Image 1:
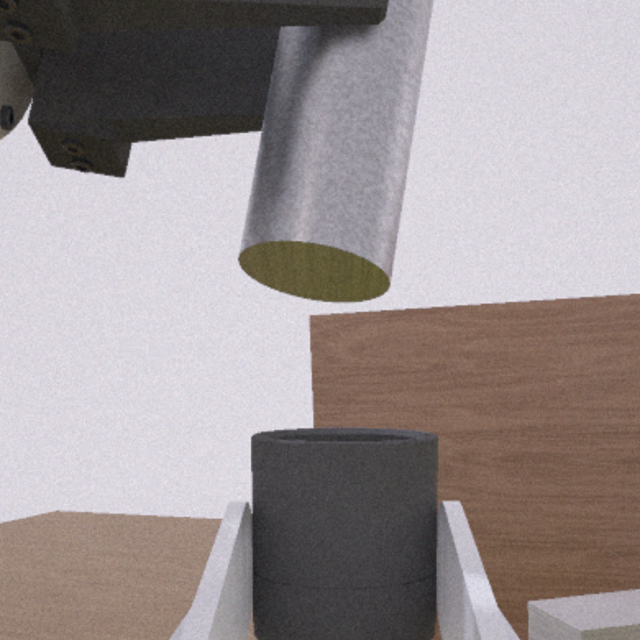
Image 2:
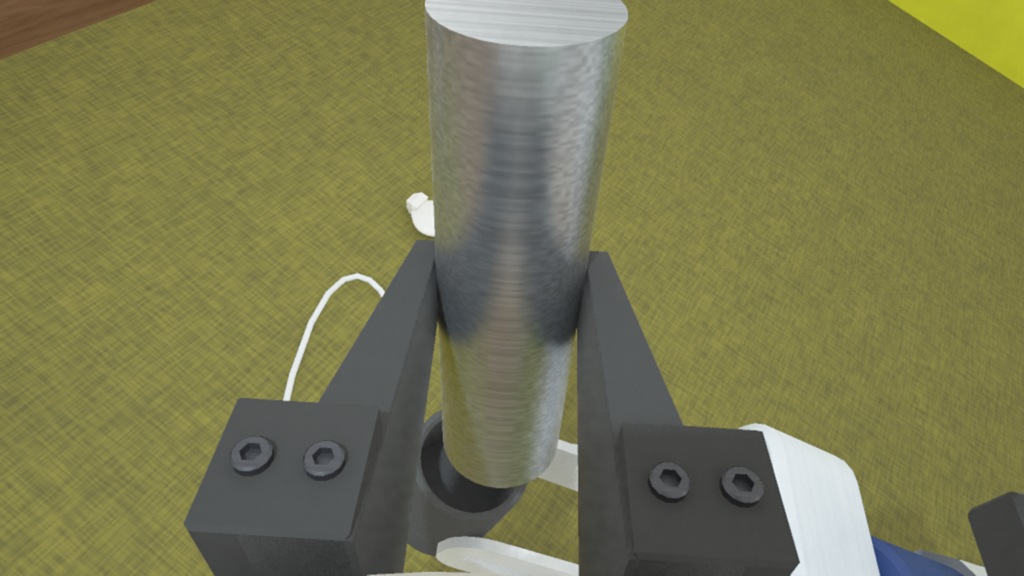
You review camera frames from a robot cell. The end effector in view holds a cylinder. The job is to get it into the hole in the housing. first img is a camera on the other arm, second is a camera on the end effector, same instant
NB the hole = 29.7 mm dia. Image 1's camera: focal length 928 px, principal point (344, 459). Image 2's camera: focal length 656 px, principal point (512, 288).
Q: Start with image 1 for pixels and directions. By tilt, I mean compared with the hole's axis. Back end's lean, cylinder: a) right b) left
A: a
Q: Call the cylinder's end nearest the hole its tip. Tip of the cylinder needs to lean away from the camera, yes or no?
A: Yes
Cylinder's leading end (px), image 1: (314, 274)
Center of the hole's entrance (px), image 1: (344, 434)
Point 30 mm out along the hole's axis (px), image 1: (344, 271)
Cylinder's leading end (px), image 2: (500, 436)
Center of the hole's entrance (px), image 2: (472, 459)
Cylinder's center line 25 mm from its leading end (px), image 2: (504, 370)
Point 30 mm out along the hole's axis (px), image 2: (504, 415)
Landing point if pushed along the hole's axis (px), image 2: (469, 478)
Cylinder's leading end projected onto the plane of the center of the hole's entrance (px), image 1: (314, 434)
